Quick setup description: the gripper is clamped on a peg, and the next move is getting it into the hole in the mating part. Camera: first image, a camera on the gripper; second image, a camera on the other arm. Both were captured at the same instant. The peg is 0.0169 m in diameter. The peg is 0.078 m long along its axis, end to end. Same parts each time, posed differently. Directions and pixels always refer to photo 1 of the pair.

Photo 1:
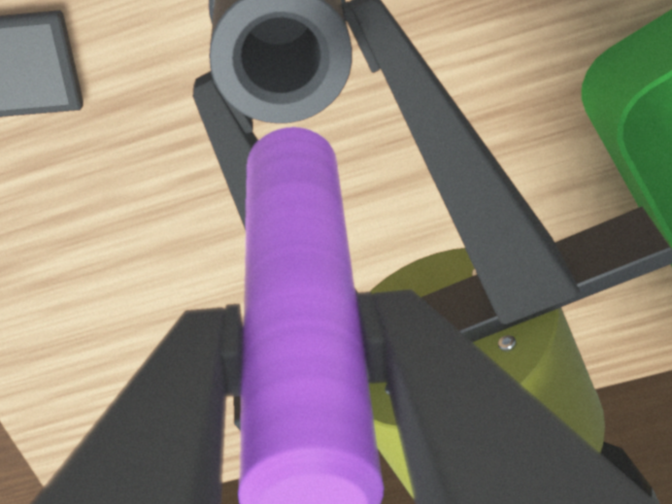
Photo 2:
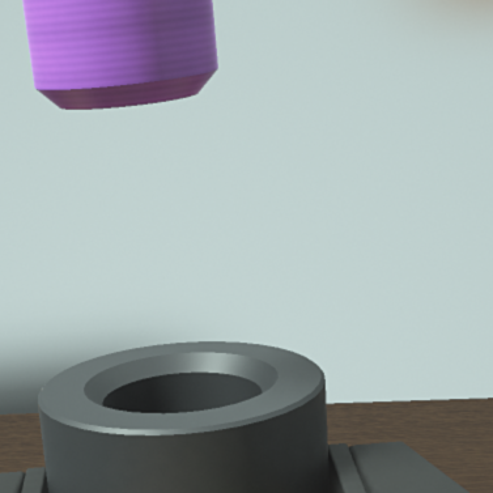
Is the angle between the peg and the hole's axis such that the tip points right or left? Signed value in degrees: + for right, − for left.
1
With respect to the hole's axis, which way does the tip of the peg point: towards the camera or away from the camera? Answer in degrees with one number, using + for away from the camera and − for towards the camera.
-2
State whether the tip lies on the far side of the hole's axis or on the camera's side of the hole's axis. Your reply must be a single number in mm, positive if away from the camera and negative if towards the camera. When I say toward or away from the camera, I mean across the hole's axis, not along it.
8.2
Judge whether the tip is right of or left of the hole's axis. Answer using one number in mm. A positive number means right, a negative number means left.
0.5
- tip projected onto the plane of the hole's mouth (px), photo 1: [286, 94]
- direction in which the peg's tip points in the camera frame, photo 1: [-0.04, -0.60, 0.80]

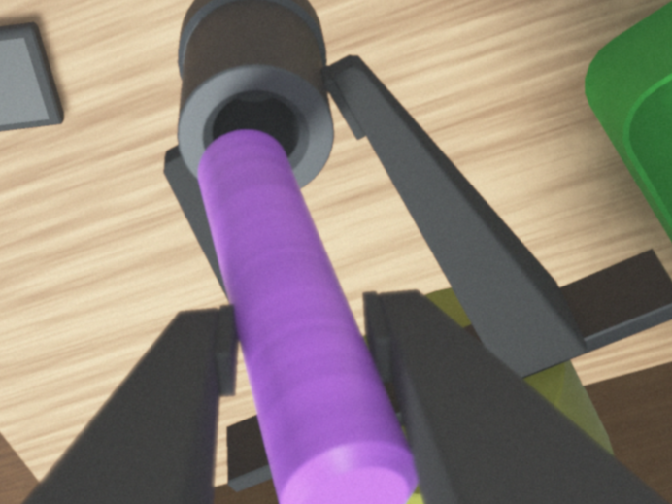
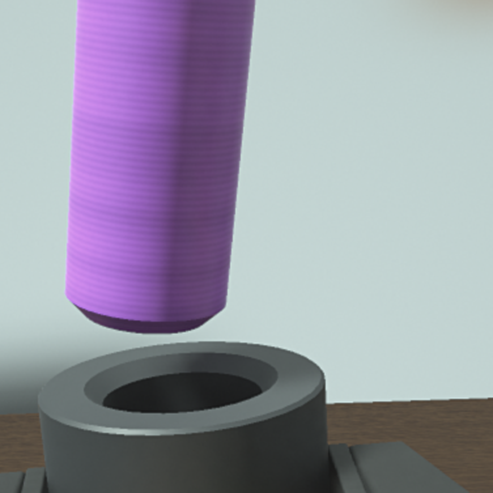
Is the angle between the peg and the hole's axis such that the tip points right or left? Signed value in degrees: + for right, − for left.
-9
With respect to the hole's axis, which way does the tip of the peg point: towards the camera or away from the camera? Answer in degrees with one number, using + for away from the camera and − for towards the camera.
1
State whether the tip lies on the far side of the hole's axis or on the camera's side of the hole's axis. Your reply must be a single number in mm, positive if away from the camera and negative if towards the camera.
1.3
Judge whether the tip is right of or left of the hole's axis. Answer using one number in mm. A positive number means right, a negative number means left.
-3.0
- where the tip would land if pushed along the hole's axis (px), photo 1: [241, 144]
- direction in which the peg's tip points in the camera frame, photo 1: [-0.23, -0.59, 0.78]

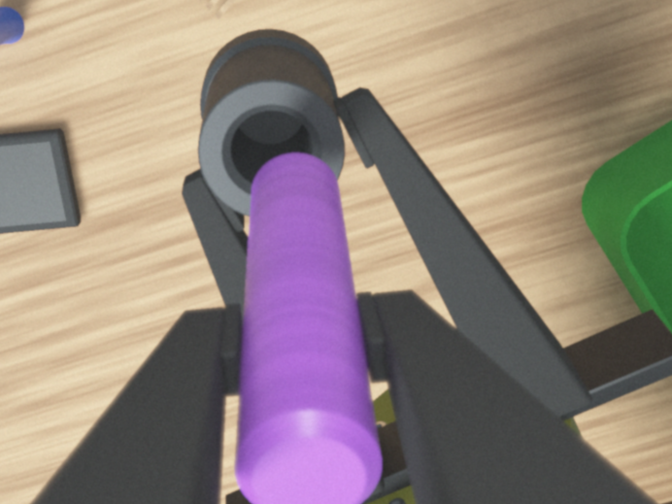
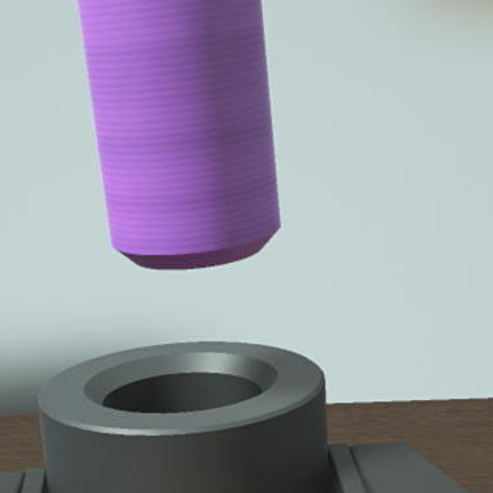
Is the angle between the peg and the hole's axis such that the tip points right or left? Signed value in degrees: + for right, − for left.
1
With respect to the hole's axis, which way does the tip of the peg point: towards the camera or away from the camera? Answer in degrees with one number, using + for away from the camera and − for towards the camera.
-3
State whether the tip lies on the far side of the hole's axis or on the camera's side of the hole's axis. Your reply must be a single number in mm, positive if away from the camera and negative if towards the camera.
2.7
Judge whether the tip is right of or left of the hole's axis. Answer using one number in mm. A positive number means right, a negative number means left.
4.1
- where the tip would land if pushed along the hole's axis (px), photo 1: [292, 163]
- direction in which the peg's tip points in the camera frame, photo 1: [-0.03, -0.48, 0.87]
